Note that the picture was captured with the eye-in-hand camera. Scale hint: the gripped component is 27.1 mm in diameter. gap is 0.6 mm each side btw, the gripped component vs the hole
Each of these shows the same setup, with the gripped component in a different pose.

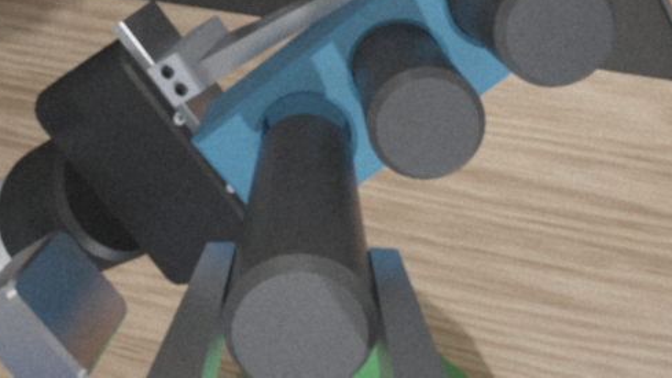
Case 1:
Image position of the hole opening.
(305, 140)

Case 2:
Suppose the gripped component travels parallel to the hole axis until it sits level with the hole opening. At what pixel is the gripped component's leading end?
(305, 140)

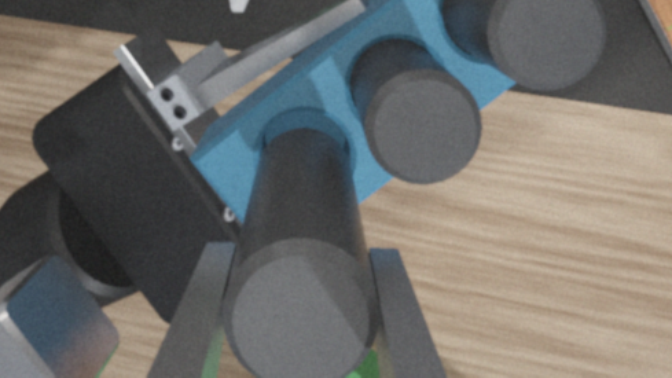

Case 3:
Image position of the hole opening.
(304, 157)

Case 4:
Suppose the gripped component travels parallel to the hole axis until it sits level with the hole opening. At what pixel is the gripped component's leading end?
(304, 159)

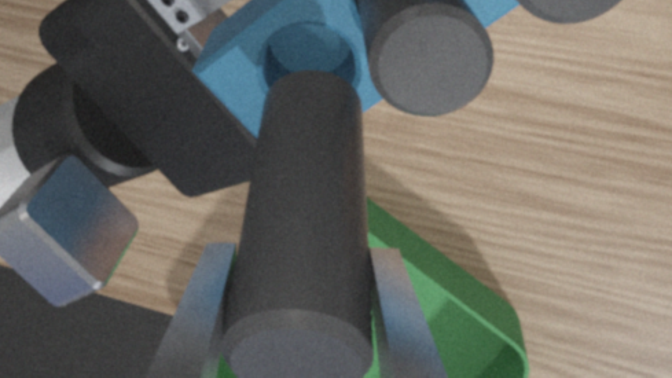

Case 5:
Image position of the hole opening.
(308, 70)

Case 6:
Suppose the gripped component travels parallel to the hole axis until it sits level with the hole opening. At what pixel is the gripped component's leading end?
(314, 80)

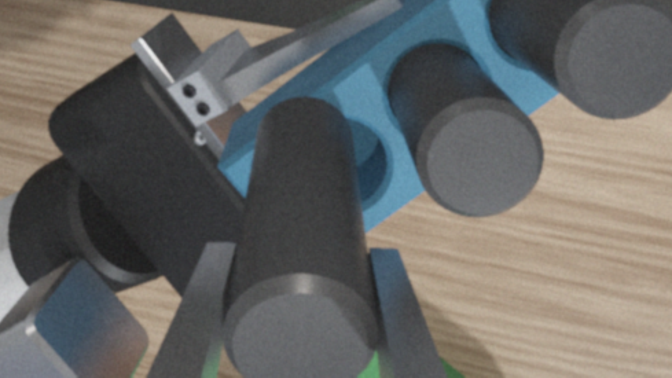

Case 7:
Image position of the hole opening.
(339, 166)

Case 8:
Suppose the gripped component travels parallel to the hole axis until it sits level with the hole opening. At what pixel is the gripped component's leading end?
(304, 133)

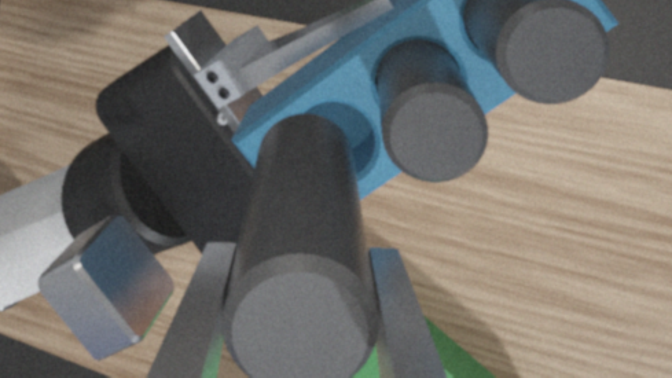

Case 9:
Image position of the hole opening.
(333, 143)

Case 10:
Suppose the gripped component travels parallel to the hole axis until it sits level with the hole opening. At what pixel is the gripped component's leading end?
(313, 117)

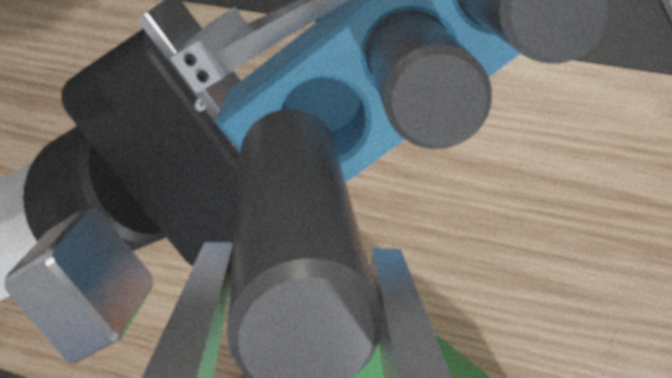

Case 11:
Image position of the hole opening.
(323, 120)

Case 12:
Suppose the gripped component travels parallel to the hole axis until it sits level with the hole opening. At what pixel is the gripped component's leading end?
(291, 120)
